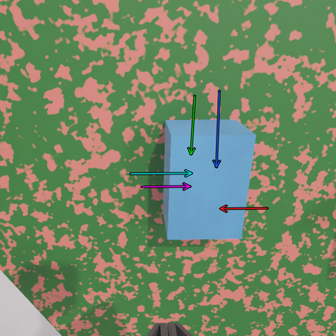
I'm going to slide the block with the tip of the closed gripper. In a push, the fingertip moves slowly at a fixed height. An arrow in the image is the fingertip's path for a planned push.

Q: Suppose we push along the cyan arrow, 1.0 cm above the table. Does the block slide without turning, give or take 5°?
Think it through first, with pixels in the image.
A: The push goes from [130, 173] to [191, 173].
In the image, it goes mostly right.
The center of mass is at [202, 178]. Projected to the push's height, it's at [200, 173].
The push's line passes through the center of mass.
Pushing right, through the center of mass, slides it with almost no turn.
Answer: Yes
